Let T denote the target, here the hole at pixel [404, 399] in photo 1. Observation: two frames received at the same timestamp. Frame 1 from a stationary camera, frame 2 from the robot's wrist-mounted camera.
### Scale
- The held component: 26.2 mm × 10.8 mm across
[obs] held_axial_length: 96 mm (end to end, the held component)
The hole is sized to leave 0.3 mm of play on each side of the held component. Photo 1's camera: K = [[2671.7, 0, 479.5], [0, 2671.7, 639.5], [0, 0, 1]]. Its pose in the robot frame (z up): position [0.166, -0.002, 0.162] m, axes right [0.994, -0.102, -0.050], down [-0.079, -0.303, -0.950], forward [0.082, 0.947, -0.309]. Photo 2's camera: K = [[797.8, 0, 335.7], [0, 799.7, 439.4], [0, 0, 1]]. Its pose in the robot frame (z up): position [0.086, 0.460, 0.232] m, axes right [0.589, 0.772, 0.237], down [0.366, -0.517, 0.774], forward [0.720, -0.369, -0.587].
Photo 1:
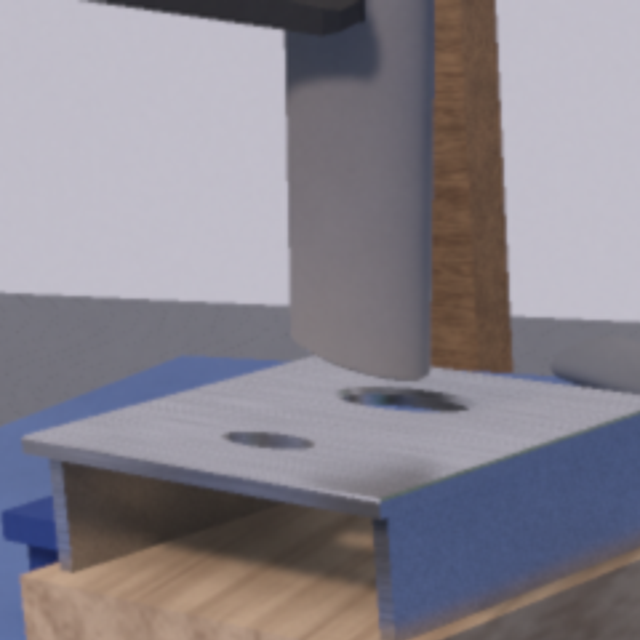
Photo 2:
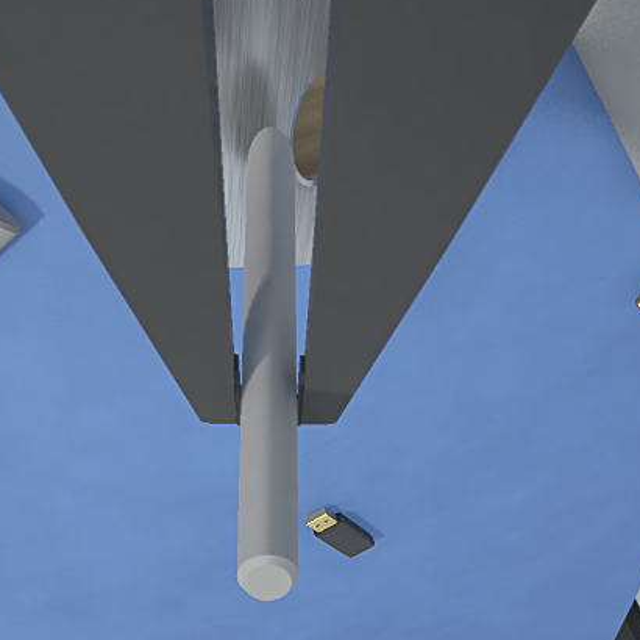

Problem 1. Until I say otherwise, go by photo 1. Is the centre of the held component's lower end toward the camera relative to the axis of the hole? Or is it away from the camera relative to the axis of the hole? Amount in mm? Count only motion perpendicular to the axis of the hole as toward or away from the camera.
Toward, 11.5 mm
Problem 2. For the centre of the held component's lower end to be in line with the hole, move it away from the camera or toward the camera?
Away
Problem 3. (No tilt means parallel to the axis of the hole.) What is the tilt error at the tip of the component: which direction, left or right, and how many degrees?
Left, 3°
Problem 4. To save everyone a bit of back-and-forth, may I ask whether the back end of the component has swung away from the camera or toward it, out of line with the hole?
Toward
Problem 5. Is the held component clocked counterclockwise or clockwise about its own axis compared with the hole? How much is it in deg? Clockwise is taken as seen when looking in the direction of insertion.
Counterclockwise, 6°
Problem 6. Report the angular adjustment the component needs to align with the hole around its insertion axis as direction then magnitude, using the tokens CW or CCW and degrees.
CW 6
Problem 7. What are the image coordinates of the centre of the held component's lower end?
[359, 357]
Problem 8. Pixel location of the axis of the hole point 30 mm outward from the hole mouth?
[393, 215]
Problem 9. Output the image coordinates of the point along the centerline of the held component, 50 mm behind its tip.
[358, 57]
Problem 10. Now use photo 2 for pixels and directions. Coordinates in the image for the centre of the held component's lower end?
[270, 168]
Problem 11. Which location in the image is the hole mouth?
[318, 133]
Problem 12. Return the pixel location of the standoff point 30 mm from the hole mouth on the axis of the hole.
[349, 210]
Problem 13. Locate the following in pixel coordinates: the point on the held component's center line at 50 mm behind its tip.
[269, 358]
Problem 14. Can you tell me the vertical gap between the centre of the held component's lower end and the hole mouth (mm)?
9.7 mm
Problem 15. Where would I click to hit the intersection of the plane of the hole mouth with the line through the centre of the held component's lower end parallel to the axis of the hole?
[263, 144]
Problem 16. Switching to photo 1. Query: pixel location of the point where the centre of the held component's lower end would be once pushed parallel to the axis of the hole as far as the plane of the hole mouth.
[363, 417]
